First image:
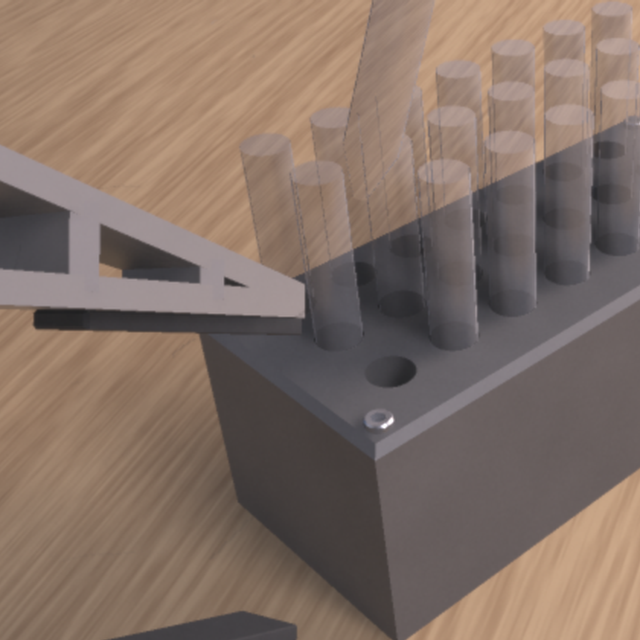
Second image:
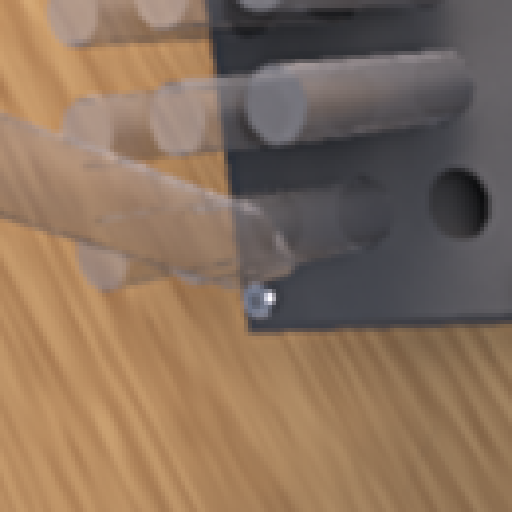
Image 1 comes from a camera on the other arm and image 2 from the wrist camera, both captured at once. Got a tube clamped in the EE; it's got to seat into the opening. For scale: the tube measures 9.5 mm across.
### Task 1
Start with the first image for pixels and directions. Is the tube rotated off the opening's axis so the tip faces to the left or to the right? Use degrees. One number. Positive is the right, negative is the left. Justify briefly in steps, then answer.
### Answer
Tip at (360, 197)
30 mm back along its center line: (399, 19)
If it were straight, that would be at (340, 23)
The difference has a component of 59.9 px to the right
At about 6.49 px/mm, that's 59.9 / 6.49 = 9.2 mm
Its back end leans asin(9.2 / 30) = 18° that way, so its tip points to the left
Final answer: -18

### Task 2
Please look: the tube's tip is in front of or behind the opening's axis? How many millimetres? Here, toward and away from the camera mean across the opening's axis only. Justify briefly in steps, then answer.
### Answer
The first image: tip at (360, 197), opening at (390, 371)
The second image: tip at (286, 264), opening at (459, 204)
Let g be the gap along the axis, d the offset away from the first image's camera, and s the offset to the right in the first image
s ≈ -2.0 mm
In the first image it looks 29.7 mm out along the axis: 0.8 g + 0.61 d = 29.7
In the second image it looks 2.6 mm across the axis (down is positive): -0.65 d - 0.76 s = 2.6
Solving: g = 38.4 mm, d = -1.7 mm
Final answer: in front, 1.7 mm

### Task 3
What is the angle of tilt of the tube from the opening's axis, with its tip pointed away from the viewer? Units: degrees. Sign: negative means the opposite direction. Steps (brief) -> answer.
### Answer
If it were straight, the tube would be seen about 62° from end-on
It's seen about 71° from end-on
Its back end leans 71 - 62 = 9° away from the viewer, so its tip points toward the viewer
Final answer: -9

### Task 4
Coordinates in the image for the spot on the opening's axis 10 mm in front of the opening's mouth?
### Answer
(386, 328)

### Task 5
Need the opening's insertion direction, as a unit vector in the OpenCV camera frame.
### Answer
[0.02, 0.79, 0.61]

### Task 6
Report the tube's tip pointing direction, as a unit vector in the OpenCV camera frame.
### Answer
[-0.26, 0.87, 0.42]

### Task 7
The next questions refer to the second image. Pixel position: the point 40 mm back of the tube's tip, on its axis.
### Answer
(49, 182)

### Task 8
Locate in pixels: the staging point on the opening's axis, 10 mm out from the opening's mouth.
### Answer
(418, 212)

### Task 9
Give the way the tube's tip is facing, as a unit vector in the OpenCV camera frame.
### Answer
[0.59, 0.33, 0.74]

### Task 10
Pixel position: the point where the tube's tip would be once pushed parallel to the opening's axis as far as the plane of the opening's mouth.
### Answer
(463, 223)

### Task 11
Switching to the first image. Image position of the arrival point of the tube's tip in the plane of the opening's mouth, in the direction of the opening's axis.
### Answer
(380, 378)

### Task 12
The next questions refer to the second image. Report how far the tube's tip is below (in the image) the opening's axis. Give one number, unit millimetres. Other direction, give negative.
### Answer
2.6
